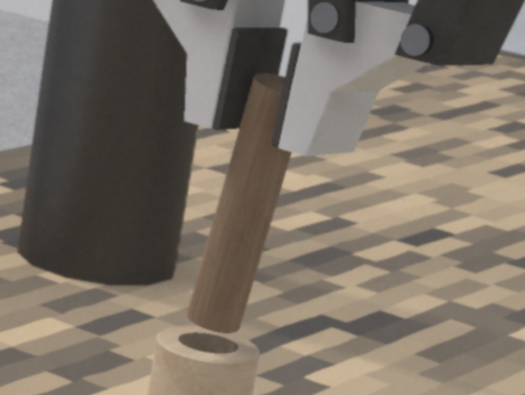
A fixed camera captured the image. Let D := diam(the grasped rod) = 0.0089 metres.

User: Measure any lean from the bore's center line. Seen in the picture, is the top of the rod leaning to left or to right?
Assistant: right
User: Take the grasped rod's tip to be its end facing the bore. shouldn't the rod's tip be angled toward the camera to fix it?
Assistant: yes
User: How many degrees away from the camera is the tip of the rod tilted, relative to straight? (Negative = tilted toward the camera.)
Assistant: 5°
